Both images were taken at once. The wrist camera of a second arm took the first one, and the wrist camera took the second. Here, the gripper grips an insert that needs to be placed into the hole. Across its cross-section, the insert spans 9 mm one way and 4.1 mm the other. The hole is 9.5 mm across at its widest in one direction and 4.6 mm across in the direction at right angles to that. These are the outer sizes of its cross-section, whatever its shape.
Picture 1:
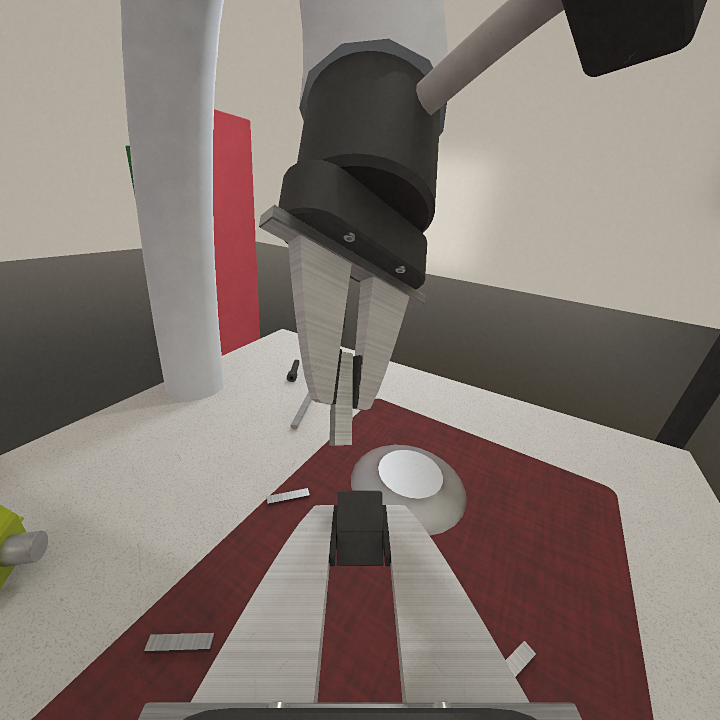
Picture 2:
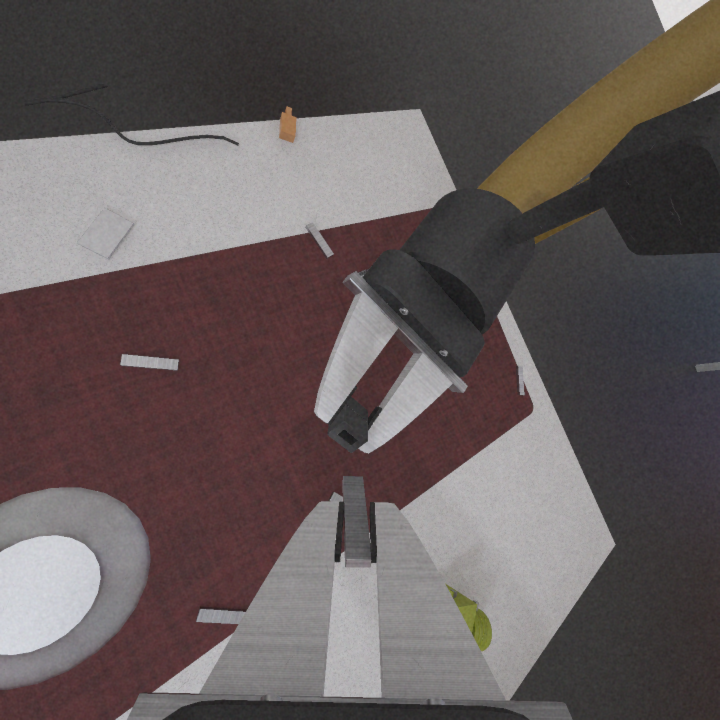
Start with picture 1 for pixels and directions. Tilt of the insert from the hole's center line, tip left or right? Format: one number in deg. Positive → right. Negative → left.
0
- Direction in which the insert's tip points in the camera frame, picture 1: [-0.01, 0.98, -0.20]
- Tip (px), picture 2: (352, 479)
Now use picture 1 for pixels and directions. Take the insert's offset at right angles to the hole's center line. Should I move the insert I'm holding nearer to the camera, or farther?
I should move it nearer.
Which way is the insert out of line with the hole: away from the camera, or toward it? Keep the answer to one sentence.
It is out of line away from the camera.
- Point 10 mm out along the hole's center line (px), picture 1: (359, 465)
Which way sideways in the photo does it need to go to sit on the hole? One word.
right
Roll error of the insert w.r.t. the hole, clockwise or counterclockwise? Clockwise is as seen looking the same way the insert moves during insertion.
Counterclockwise
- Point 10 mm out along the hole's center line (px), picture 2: (346, 452)
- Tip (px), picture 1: (340, 445)
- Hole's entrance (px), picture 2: (347, 437)
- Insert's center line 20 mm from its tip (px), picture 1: (341, 399)
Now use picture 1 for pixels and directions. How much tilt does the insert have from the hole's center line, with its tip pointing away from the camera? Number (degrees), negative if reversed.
7
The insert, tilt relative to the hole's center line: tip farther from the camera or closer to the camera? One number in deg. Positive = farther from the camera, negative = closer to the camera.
7
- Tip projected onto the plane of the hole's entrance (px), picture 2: (353, 451)
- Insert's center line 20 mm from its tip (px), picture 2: (355, 514)
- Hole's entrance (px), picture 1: (359, 491)
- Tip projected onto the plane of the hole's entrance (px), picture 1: (340, 490)
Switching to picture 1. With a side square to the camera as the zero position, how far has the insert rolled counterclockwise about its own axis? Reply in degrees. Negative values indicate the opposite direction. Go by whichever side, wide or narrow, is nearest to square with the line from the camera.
36
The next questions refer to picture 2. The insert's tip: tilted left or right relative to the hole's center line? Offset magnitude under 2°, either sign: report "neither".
Left
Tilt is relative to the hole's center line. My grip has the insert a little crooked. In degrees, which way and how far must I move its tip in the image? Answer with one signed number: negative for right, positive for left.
-4°
